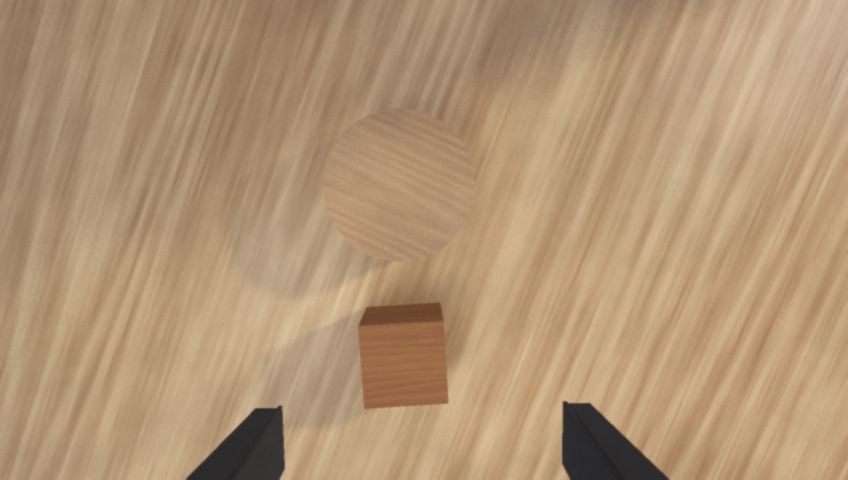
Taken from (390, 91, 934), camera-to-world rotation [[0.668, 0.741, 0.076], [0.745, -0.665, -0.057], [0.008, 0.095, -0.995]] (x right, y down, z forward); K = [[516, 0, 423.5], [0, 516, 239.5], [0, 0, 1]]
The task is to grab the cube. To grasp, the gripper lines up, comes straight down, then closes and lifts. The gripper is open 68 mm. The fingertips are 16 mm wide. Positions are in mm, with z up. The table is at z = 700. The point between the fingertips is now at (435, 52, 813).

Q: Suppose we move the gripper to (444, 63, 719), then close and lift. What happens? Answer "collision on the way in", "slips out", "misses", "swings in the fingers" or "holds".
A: collision on the way in

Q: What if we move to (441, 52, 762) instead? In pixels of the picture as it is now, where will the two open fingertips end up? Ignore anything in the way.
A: (335, 379) and (532, 376)

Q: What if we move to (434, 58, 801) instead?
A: (308, 397) and (563, 393)

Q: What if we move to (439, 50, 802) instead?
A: (296, 434) and (552, 429)

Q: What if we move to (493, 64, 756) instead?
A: (459, 454) and (647, 451)
